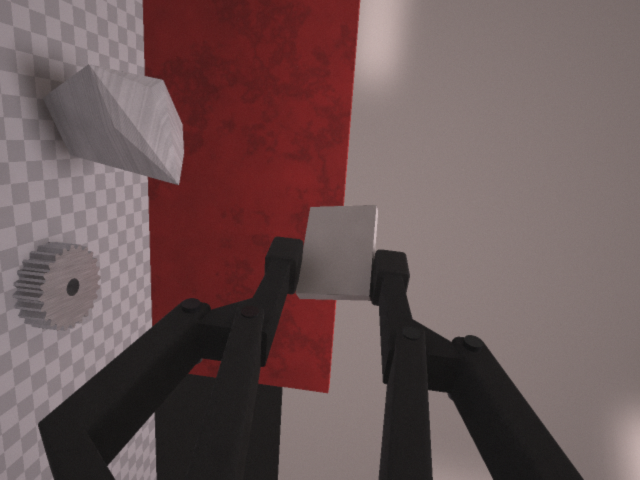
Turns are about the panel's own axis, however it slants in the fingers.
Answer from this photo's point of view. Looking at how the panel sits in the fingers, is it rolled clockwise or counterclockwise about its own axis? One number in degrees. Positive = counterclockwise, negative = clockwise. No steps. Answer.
15

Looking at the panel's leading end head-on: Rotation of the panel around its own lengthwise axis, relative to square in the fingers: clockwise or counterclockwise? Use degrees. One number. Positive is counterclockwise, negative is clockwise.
-15

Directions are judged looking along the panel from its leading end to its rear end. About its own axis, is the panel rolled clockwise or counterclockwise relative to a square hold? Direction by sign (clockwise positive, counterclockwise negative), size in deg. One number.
15

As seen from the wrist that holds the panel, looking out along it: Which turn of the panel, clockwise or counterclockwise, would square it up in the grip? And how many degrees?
Clockwise, 15°
